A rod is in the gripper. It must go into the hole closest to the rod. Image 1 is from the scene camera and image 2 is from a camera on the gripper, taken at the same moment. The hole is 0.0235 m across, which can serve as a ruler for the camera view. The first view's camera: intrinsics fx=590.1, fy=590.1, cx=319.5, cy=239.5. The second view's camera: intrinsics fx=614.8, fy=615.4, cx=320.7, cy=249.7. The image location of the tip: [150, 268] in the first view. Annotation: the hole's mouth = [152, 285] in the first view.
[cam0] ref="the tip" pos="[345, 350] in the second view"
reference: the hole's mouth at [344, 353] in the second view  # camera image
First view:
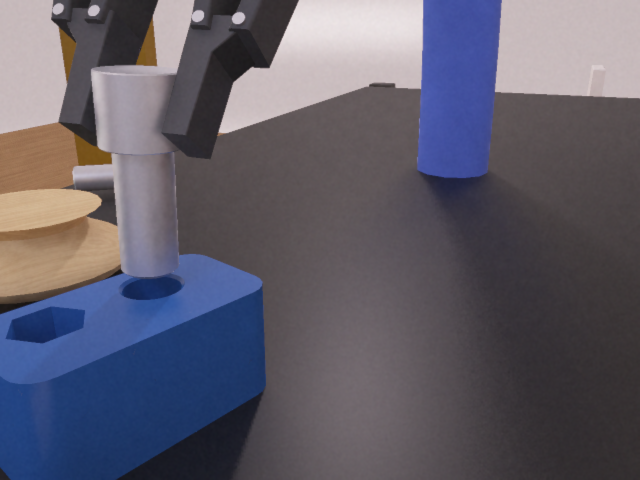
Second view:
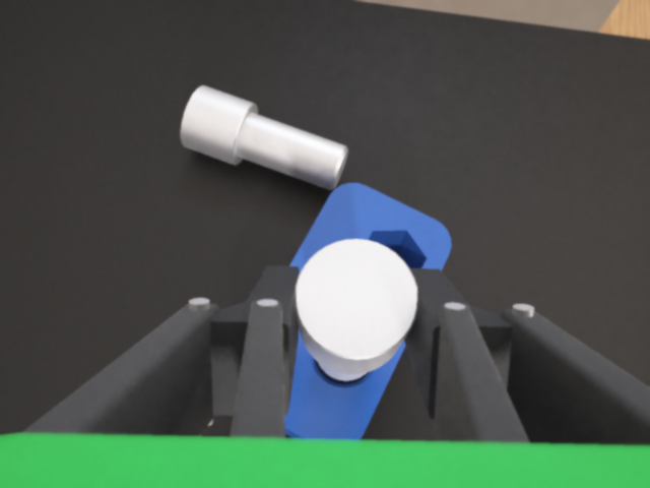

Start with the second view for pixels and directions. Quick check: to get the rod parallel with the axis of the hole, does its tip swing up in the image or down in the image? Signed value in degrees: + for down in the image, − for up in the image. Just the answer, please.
0.2
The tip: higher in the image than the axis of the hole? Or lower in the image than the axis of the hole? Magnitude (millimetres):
0 mm
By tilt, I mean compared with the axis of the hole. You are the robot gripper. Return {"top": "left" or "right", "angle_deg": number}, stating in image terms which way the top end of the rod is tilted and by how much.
{"top": "left", "angle_deg": 2.5}
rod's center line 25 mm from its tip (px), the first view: [146, 209]
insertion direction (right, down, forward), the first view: [0.00, 0.94, 0.35]
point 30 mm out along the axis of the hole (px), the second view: [351, 337]
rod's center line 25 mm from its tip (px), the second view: [348, 337]
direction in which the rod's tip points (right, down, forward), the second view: [0.00, 0.33, 0.94]
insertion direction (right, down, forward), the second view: [-0.04, 0.33, 0.94]
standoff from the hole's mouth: 7 mm
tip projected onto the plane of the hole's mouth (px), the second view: [344, 353]
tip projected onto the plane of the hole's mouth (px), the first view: [152, 285]
